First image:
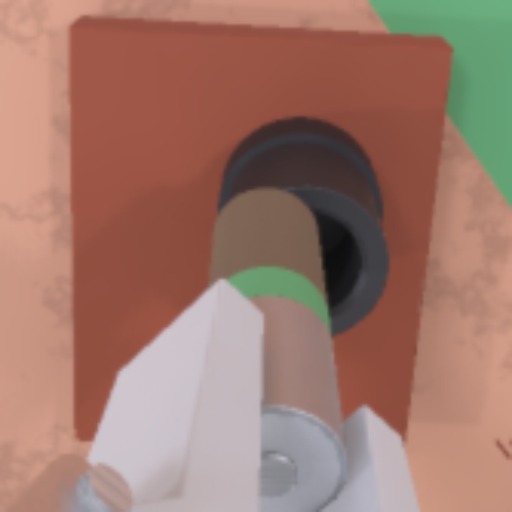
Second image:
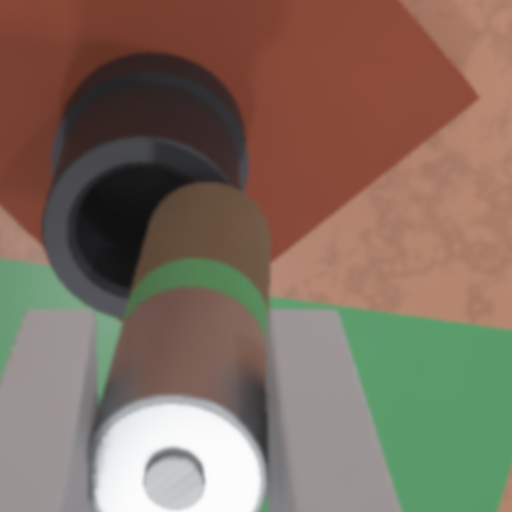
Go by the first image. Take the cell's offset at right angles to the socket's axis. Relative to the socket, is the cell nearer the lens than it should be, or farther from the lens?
Nearer

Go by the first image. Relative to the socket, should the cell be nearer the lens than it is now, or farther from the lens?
Farther

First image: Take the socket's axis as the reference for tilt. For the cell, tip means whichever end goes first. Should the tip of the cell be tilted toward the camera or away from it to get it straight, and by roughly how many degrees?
Away from the camera, 5°

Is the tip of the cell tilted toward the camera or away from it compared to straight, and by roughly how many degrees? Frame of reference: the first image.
Toward the camera, 5°

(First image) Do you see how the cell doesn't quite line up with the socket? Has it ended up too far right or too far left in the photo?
It's ended up too far left.
